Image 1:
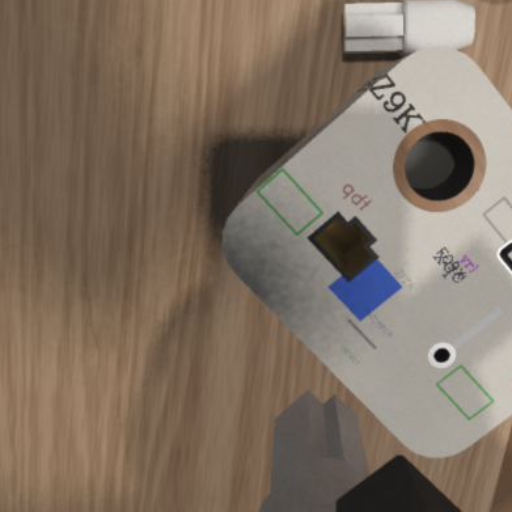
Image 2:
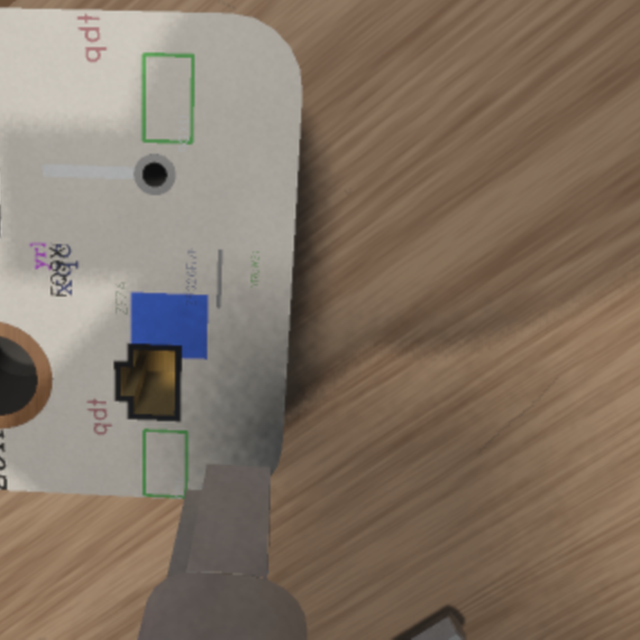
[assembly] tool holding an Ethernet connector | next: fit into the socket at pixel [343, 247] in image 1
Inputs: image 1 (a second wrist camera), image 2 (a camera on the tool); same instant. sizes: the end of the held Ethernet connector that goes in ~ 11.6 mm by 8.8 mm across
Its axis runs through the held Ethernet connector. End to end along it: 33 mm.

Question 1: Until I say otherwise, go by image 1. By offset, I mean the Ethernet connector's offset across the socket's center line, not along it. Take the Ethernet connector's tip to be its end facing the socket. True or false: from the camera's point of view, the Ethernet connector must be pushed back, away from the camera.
False
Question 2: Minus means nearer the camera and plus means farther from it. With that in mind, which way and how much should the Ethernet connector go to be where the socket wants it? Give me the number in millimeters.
-14 mm
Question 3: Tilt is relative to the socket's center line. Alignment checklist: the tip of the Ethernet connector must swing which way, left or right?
right
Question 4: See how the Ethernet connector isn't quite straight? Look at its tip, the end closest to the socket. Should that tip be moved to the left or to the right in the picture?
Right
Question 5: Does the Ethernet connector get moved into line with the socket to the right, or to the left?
right
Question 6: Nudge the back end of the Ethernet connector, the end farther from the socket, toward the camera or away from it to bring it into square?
Away from it
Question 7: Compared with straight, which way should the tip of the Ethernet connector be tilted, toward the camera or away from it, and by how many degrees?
Toward the camera, 2°
